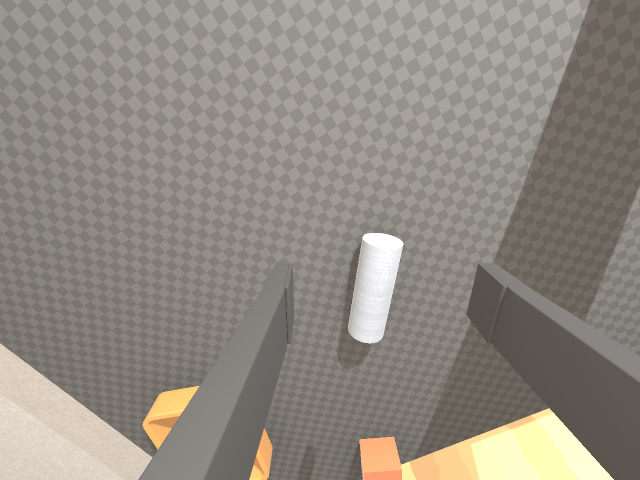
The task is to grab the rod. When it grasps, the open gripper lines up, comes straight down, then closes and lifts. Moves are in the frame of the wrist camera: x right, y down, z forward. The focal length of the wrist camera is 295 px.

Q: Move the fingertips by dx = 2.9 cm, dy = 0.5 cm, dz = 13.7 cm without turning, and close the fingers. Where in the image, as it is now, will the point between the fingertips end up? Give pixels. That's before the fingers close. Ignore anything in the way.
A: [383, 267]

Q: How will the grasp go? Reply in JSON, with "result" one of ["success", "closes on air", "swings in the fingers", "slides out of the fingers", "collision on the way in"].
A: {"result": "slides out of the fingers"}
